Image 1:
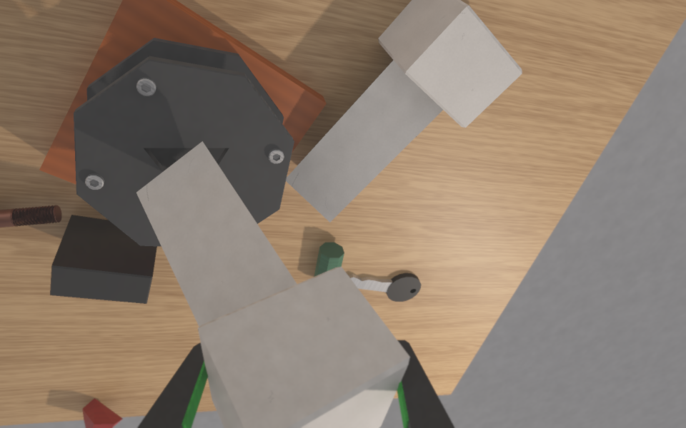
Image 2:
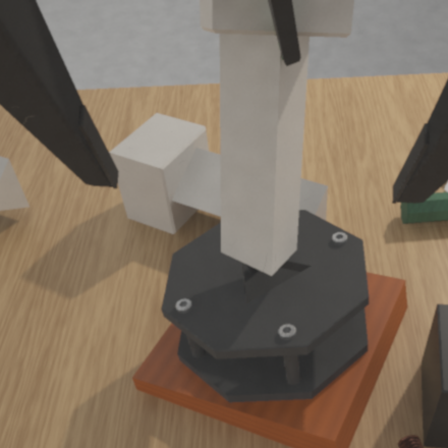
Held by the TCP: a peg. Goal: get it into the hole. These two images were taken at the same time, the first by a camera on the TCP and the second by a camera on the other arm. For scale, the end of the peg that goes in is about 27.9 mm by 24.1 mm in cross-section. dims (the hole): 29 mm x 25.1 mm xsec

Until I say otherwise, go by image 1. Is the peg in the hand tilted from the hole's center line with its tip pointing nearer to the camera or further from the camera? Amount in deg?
Nearer, 10°

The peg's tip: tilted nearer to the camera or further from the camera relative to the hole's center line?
Nearer

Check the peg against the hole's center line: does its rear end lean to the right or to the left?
Right

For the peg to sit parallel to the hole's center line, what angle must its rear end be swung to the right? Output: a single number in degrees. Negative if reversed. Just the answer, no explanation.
-20

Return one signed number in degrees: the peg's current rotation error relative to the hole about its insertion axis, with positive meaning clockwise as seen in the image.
-36

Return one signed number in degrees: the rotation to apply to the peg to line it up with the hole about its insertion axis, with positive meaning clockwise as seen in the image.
36
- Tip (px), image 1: x=184, y=179
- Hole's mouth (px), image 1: x=188, y=169
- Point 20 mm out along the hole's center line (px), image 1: x=188, y=197
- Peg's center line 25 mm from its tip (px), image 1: x=210, y=225
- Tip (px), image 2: x=263, y=258
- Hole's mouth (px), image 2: x=266, y=273
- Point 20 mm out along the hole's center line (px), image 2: x=258, y=228
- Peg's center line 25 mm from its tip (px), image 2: x=265, y=186
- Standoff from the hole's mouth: 8.0 mm
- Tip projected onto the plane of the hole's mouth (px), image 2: x=265, y=275
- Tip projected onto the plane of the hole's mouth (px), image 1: x=184, y=168
